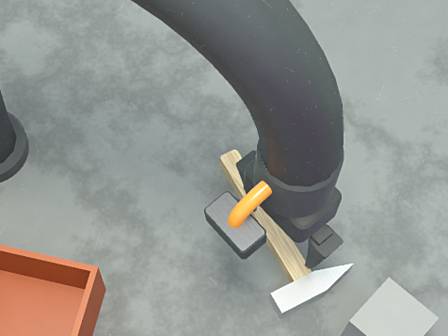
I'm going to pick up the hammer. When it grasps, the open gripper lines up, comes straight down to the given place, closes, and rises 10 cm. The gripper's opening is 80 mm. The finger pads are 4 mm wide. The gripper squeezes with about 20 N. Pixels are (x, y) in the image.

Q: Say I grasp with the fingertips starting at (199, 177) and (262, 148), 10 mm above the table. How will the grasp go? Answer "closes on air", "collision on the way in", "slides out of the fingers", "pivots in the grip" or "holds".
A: pivots in the grip
